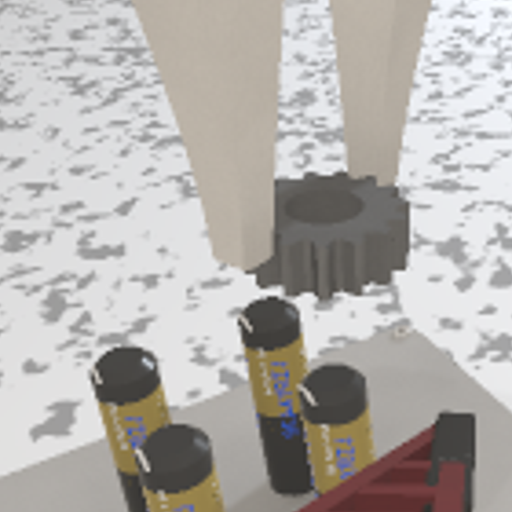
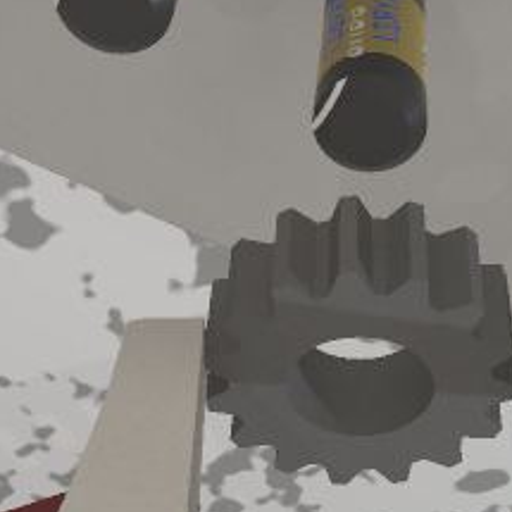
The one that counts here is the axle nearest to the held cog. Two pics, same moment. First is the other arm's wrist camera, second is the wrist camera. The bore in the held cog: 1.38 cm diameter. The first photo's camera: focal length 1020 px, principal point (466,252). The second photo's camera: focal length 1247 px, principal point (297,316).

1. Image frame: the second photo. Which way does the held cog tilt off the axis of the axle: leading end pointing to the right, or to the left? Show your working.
Leading end at (359,311)
10 mm back along its center line: (359,387)
If it were straight, that would be at (356,381)
The difference has a component of 3.5 px to the right
At about 10.79 px/mm, that's 3.5 / 10.79 = 0.3 mm
Its rear end leans asin(0.3 / 10) = 2° that way, so its leading end points to the left
Final answer: left

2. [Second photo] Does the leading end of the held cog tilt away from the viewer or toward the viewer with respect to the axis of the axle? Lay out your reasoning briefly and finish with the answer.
Leading end at (359,311)
10 mm back along its center line: (359,387)
If it were straight, that would be at (356,381)
The difference has a component of 6.0 px away from the viewer
At about 7.79 px/mm, that's 6.0 / 7.79 = 0.8 mm
Its rear end leans asin(0.8 / 10) = 5° that way, so its leading end points toward the viewer
Final answer: toward

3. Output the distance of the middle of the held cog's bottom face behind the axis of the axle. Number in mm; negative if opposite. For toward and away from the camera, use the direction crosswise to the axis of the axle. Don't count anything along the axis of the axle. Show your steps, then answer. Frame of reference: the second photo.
The second photo: leading end at (359,311), axle at (369,133)
The first photo: leading end at (326,257), axle at (330,377)
Let g be the gap along the axis, d the offset away from the second photo's camera, and s the offset to the right in the second photo
s ≈ -0.1 mm
In the second photo it looks 17.4 mm out along the axis: 0.53 g + 0.84 d = 17.4
In the first photo it looks 21.1 mm out along the axis: 0.82 g - 0.38 d + 0.42 s = 21.1
Solving: g = 27.4 mm, d = 3.4 mm
Final answer: +3.4
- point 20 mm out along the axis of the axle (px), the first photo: (317,287)
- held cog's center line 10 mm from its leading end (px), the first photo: (324,207)
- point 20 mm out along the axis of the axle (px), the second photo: (364,240)
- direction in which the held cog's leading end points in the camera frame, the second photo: [0.03, -0.71, 0.70]
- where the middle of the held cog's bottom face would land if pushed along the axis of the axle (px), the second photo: (367,158)
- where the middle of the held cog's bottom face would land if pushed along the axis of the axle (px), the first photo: (344,381)

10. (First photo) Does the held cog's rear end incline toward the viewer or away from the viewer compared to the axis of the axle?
toward

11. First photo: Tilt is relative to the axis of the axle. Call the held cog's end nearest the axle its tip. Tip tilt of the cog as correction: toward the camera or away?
As correction, the tip should be tilted 2° toward the camera.
